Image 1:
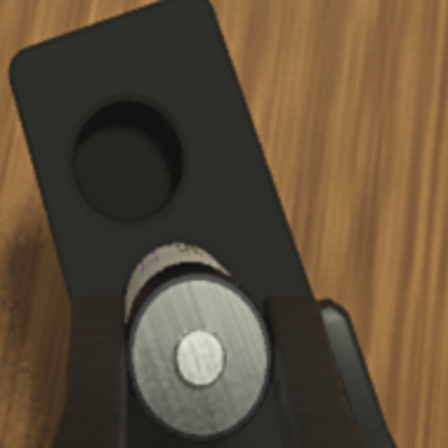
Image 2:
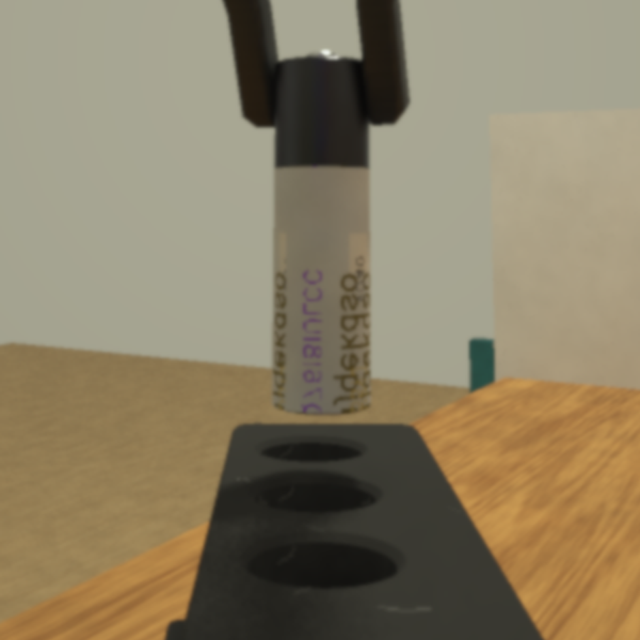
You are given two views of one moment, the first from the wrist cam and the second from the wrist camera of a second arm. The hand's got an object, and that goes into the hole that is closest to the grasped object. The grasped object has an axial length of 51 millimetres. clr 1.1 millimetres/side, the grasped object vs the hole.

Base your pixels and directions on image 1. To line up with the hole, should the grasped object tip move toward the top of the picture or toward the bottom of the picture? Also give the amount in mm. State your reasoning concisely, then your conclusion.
Tip at (179,304), hole at (186,354)
Gap along the axis ≈ 9.9 mm
Pushed straight in, it lands at (176,296)
Its miss has a component of 57.2 px toward the top of the picture
Scale that way ≈ 8.26 px/mm
Offset = 57.2 / 8.26 = 6.9 mm
Answer: 6.9 mm down
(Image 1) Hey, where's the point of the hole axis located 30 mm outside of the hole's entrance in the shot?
(198,389)
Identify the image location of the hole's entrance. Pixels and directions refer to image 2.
(315,492)
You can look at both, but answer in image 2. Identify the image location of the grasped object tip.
(321,406)
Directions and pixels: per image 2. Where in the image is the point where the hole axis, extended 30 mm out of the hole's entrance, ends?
(316,265)
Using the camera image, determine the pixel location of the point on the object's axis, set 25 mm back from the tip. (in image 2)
(321,229)
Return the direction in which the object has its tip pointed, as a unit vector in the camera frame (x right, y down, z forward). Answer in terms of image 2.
[-0.01, 0.99, -0.16]
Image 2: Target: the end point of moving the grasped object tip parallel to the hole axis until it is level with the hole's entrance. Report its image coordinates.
(321,478)
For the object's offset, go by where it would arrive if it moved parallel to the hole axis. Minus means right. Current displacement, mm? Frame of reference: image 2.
-0.8 mm
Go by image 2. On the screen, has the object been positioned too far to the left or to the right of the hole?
It has been positioned too far to the right.
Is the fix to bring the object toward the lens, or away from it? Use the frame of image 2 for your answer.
Toward the lens, 7.0 mm.
